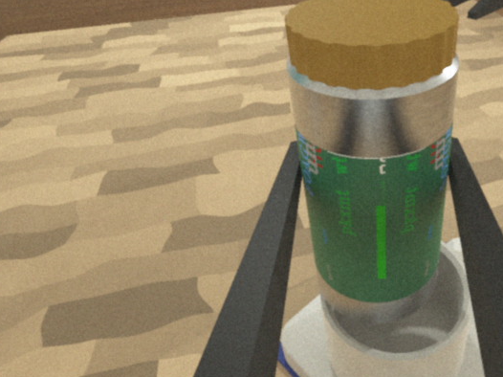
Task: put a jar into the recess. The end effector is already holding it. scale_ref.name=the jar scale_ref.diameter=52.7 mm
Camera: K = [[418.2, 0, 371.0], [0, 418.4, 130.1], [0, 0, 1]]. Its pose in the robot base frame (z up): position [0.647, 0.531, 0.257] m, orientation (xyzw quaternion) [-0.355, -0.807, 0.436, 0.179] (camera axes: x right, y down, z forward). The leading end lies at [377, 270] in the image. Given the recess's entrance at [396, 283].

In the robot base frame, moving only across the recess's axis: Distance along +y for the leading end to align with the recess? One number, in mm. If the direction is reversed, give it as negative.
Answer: 9.9
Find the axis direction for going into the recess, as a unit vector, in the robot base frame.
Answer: [0.00, 0.00, -1.00]
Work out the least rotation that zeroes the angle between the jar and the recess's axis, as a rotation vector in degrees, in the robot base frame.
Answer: [0, 0, 0]
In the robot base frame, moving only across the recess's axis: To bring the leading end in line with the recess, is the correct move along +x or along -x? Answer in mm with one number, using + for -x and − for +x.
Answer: 1.3
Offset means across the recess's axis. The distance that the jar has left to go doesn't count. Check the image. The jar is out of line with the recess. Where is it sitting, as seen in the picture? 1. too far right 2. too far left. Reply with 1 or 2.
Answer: 2
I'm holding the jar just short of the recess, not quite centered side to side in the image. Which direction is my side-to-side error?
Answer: Leftward.
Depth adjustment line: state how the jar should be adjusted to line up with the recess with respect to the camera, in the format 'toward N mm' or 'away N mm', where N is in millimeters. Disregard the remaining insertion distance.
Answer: toward 5.6 mm
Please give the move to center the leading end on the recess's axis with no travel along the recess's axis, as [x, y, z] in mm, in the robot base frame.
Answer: [-1.3, 9.9, 0.0]
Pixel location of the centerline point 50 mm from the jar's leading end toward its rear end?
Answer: [375, 185]
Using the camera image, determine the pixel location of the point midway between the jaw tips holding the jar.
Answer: [374, 142]
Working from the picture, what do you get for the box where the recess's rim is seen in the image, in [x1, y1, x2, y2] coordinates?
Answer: [328, 232, 464, 350]
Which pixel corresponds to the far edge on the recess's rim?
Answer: [394, 232]
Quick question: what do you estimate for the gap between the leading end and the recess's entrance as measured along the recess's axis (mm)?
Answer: 1.3 mm
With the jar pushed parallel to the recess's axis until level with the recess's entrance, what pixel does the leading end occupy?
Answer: [377, 272]
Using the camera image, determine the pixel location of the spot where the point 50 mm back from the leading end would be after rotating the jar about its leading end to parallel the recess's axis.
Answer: [375, 185]
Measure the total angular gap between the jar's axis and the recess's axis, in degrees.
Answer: 0°
